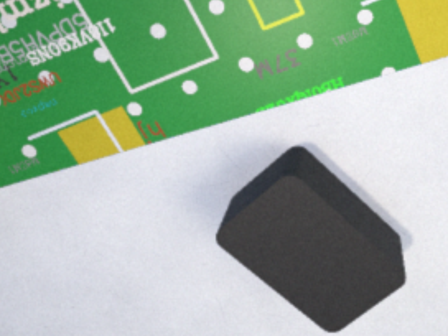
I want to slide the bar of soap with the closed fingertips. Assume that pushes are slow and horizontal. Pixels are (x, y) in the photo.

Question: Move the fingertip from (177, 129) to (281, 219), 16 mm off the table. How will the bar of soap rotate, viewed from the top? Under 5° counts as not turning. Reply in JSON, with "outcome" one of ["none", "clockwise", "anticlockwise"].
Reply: {"outcome": "none"}
